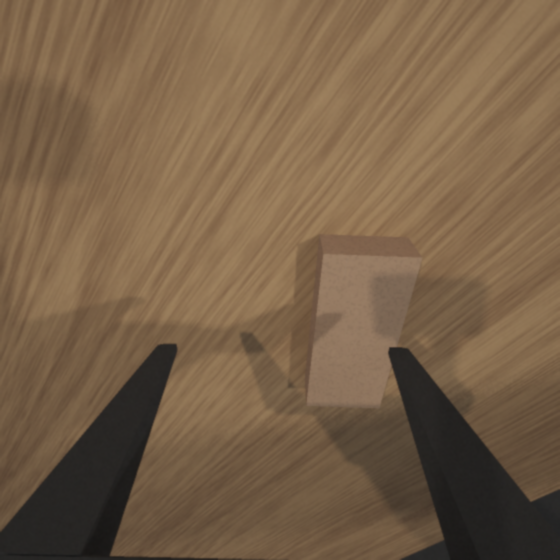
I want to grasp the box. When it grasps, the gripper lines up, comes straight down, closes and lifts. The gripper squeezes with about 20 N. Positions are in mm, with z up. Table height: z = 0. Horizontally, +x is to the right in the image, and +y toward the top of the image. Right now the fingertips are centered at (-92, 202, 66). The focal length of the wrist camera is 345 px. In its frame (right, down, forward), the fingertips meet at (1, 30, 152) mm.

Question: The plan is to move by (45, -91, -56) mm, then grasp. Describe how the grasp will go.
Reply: It's held firmly, and lifts cleanly.

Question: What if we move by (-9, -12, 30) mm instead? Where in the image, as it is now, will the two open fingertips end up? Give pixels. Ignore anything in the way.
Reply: (138, 423) and (380, 427)

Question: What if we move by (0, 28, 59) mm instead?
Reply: (97, 425) and (466, 431)

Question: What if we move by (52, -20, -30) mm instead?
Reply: (293, 336) and (465, 338)

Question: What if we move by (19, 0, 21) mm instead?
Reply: (210, 384) and (450, 388)

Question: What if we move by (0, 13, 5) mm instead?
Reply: (169, 331) and (396, 335)

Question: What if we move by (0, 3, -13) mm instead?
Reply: (183, 321) and (382, 324)

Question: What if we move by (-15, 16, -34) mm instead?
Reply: (159, 274) and (346, 276)

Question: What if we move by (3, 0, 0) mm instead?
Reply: (182, 346) and (394, 349)
